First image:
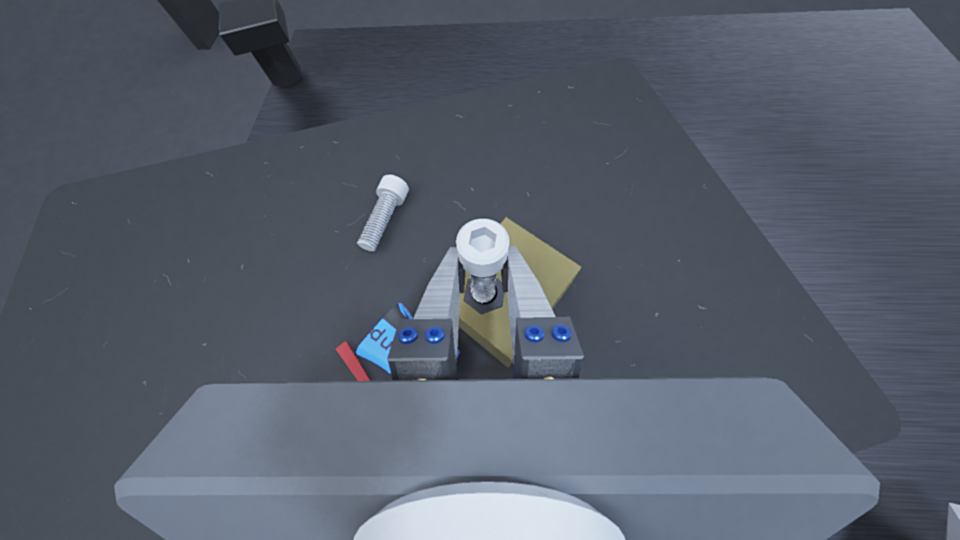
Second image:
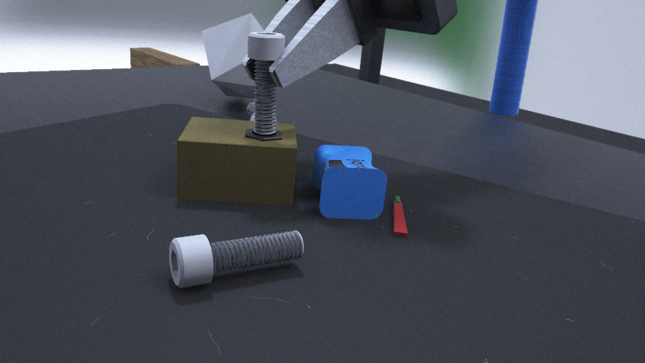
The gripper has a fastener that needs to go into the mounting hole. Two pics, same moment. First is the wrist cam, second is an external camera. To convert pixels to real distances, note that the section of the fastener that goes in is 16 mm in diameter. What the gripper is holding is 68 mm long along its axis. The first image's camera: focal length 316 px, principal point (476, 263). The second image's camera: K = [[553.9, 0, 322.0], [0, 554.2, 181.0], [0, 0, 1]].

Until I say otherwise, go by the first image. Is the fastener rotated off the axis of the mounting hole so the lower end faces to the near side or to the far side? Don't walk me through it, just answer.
Near side

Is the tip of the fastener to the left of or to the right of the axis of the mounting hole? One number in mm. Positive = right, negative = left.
-1

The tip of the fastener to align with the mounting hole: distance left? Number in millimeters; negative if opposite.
-1

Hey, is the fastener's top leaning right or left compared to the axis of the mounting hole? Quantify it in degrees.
Right, 1.5°
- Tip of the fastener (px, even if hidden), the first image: (483, 291)
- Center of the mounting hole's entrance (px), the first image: (484, 292)
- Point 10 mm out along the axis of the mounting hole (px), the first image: (484, 286)
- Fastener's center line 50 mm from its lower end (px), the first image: (482, 256)
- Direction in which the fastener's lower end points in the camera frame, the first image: [0.02, 0.44, 0.90]
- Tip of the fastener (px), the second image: (264, 131)
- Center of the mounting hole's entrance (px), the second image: (263, 132)
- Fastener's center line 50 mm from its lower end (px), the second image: (266, 60)
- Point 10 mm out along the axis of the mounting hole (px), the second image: (264, 119)
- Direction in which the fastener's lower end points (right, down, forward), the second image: [-0.05, 0.94, 0.35]
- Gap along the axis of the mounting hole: 1 mm
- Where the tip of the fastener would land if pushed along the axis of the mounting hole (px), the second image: (264, 133)
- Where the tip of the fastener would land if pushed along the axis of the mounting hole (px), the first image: (483, 291)

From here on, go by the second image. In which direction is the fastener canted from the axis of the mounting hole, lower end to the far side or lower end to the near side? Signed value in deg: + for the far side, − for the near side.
0.0
